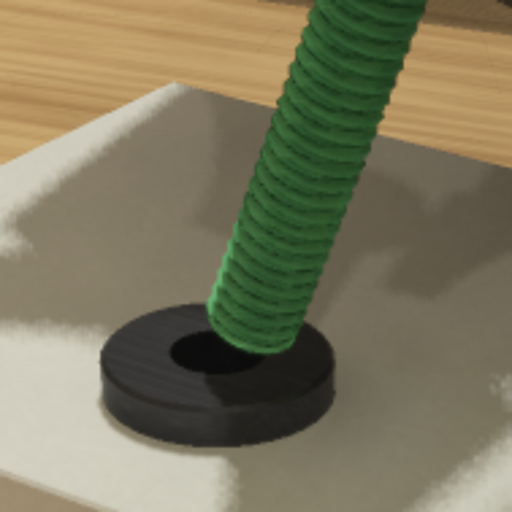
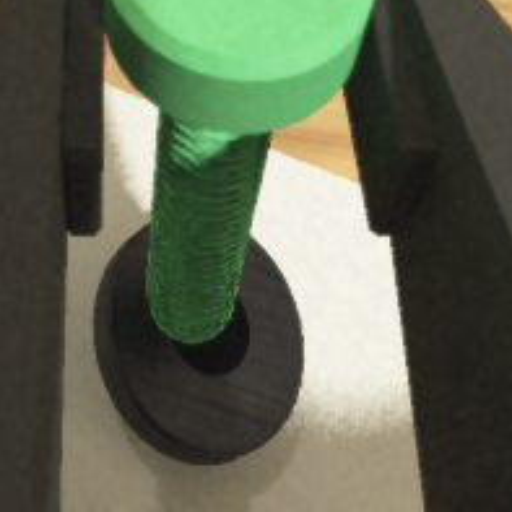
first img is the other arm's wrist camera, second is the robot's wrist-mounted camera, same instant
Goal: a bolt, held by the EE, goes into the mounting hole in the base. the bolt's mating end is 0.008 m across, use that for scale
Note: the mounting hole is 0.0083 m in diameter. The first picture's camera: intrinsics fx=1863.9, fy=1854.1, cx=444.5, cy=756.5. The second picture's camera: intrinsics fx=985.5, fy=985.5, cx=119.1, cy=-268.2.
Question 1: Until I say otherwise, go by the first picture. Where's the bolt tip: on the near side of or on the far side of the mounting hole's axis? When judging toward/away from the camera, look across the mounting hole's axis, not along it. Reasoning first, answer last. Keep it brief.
The first picture: leading end at [250, 324], mounting hole at [217, 351]
The second picture: leading end at [189, 296], mounting hole at [209, 323]
Let g be the gap along the axis, d the offset away from the first picture's camera, and s the offset to the right in the first picture
s ≈ 2.8 mm
In the first picture it looks 2.2 mm out along the axis: 0.89 g + 0.45 d = 2.2
In the second picture it looks -2.7 mm across the axis (down is positive): 0.99 d - 0.15 s = -2.7
Solving: g = 3.6 mm, d = -2.3 mm
Final answer: near side

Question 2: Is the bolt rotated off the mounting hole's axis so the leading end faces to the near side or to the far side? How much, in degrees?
far side, 11°

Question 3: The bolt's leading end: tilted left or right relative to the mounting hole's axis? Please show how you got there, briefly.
Leading end at [250, 324]
20 mm back along its center line: [325, 121]
If it were straight, that would be at [245, 86]
The difference has a component of 78.6 px right
At about 13.12 px/mm, that's 78.6 / 13.12 = 6.0 mm
Its back end leans asin(6.0 / 20) = 17° that way, so its leading end points left
Final answer: left

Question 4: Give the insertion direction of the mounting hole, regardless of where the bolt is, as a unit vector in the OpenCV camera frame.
[-0.05, 0.77, 0.63]

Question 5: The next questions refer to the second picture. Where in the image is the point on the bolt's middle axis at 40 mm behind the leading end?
[224, 53]

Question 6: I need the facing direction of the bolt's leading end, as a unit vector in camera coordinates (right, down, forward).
[-0.01, 0.76, 0.65]

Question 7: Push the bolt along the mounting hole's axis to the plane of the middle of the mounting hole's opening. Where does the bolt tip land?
[173, 307]

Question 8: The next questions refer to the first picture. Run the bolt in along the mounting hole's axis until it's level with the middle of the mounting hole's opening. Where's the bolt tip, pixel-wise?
[251, 364]
